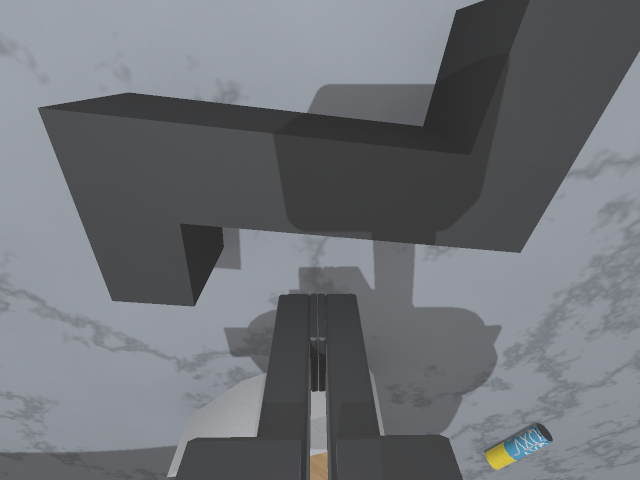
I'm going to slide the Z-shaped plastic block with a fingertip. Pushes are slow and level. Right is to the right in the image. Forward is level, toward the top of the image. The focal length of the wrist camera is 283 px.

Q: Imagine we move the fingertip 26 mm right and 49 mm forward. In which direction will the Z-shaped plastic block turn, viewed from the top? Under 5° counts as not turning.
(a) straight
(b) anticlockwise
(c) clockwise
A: b
